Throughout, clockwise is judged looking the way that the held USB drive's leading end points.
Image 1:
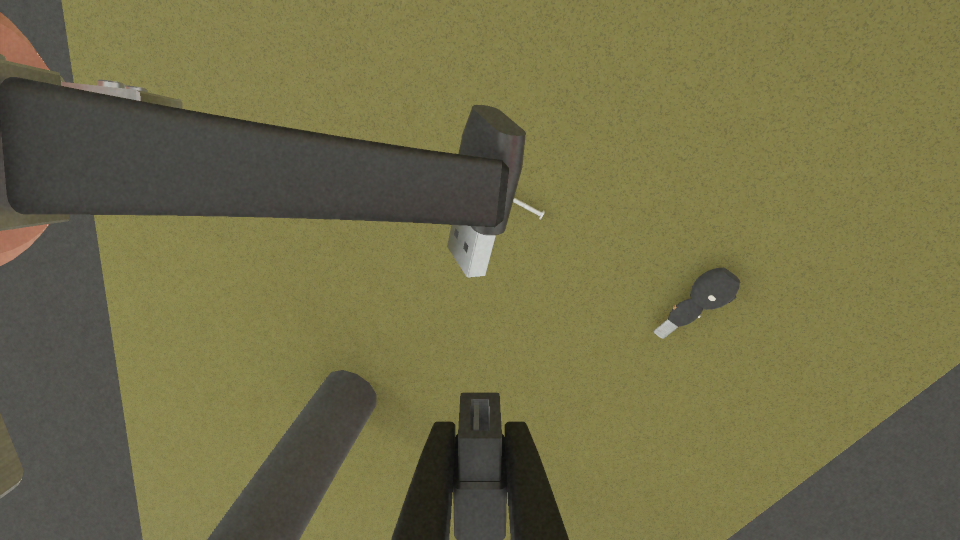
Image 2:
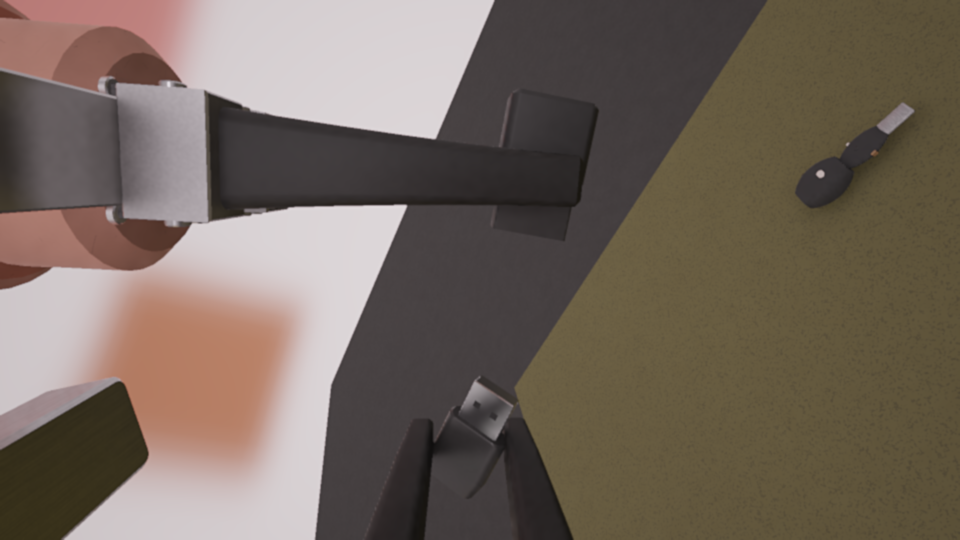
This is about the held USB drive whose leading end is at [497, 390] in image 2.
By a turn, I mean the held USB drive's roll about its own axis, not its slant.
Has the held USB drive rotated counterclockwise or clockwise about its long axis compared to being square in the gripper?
counterclockwise
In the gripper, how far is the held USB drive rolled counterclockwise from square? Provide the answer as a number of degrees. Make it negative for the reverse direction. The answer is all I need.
28
